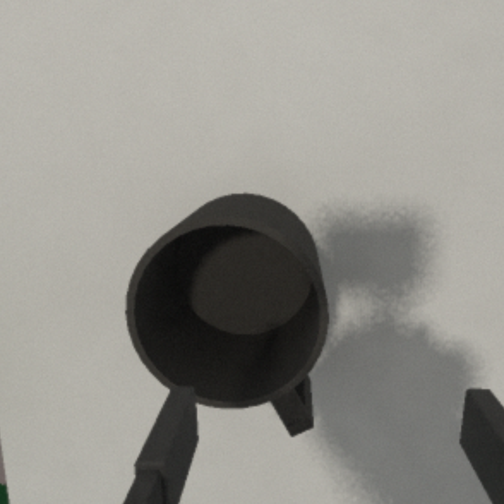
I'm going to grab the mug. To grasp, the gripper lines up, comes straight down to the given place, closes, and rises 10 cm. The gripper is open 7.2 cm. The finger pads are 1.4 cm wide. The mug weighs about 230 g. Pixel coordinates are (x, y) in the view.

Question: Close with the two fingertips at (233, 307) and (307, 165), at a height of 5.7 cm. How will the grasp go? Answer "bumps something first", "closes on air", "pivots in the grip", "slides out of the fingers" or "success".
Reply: success
